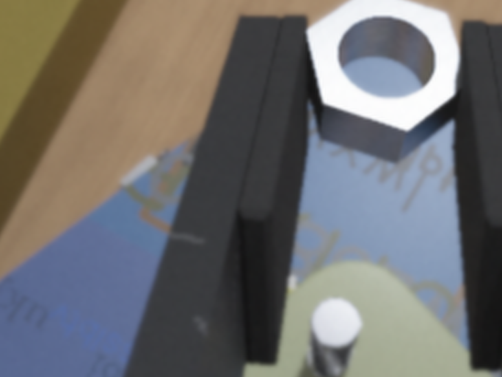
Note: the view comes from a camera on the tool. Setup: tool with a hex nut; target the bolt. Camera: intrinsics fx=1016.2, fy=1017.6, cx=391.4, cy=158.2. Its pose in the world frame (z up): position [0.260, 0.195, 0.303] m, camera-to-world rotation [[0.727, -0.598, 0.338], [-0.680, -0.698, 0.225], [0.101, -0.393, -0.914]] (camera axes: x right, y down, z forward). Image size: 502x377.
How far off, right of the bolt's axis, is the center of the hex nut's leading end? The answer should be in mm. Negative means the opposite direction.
0.2
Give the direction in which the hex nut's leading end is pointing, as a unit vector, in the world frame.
[-0.09, -0.04, -1.00]
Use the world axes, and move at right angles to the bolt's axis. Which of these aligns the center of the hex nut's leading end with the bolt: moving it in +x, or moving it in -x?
-x
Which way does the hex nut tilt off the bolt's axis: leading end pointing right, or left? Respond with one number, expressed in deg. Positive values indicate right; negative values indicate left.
-2
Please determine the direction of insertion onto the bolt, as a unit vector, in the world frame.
[0.00, 0.00, -1.00]
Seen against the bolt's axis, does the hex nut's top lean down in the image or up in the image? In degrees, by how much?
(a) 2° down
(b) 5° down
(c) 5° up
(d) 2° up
c
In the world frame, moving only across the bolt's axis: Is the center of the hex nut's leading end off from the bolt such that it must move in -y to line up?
yes
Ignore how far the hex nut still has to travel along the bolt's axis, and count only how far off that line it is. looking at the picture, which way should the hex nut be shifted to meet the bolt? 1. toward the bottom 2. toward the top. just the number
1
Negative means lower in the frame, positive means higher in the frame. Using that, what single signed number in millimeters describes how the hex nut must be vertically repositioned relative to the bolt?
-3.4 mm
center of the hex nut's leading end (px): (377, 97)
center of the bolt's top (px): (336, 322)
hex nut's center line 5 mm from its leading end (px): (384, 68)
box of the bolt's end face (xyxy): [311, 298, 360, 346]
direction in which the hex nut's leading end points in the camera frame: [-0.14, 0.47, 0.87]
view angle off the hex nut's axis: 32°
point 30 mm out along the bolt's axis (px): (347, 265)
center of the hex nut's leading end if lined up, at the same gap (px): (375, 129)
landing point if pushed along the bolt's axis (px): (337, 301)
